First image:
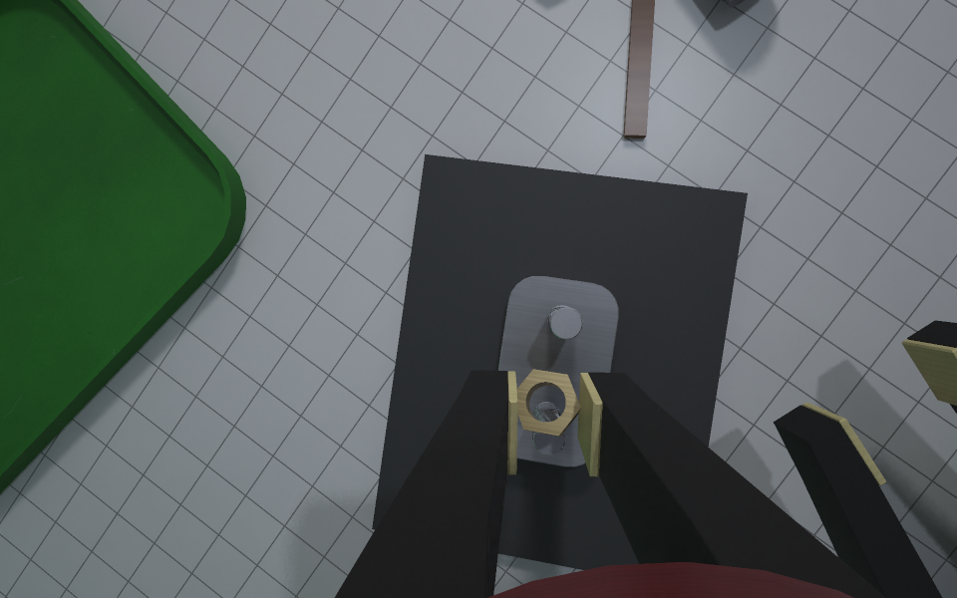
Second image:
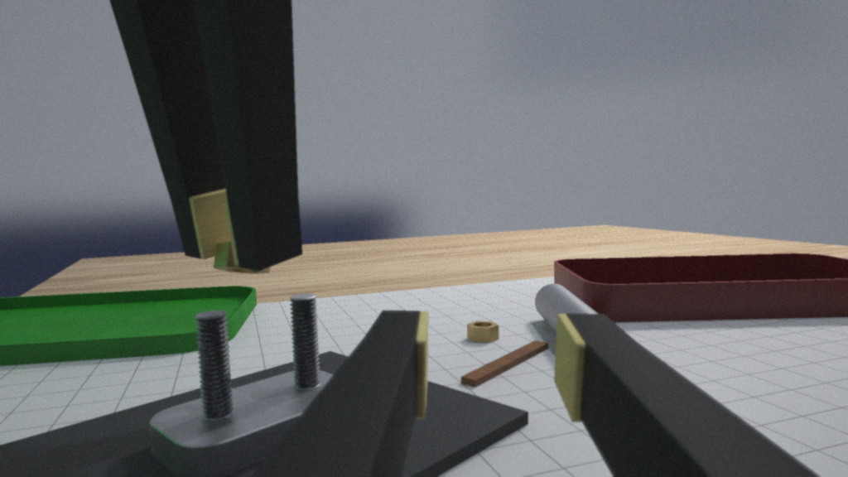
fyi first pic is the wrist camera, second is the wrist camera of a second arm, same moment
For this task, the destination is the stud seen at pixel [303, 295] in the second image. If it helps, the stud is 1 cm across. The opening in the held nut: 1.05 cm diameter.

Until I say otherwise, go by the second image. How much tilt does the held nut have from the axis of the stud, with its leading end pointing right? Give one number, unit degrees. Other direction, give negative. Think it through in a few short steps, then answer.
Leading end at (241, 270)
10 mm back along its center line: (245, 242)
If it were straight, that would be at (240, 241)
The difference has a component of 4.5 px right
At about 3.05 px/mm, that's 4.5 / 3.05 = 1.5 mm
Its tail end leans asin(1.5 / 10) = 9° that way, so its leading end points left
Final answer: -9

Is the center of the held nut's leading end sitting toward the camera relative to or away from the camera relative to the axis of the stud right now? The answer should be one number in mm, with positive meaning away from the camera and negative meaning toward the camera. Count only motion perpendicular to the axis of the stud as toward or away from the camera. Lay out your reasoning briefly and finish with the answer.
Leading end at (241, 270), stud at (303, 295)
Gap along the axis ≈ 12.1 mm
Pushed straight on, it lands at (243, 305)
Its miss has a component of 5.1 px toward the camera
Scale that way ≈ 0.54 px/mm
Offset = 5.1 / 0.54 = 9.4 mm
Final answer: -9.4

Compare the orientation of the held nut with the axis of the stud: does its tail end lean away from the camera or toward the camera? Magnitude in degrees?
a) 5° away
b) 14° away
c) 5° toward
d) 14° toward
b

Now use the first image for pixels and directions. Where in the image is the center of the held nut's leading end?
(548, 404)

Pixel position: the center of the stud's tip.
(566, 323)

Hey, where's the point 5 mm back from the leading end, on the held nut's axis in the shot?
(546, 402)

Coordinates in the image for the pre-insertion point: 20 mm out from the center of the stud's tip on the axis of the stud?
(570, 327)

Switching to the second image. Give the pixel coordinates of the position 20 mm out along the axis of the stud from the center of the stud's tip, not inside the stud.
(300, 242)

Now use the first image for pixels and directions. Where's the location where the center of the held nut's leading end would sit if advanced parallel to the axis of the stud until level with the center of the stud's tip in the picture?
(547, 396)
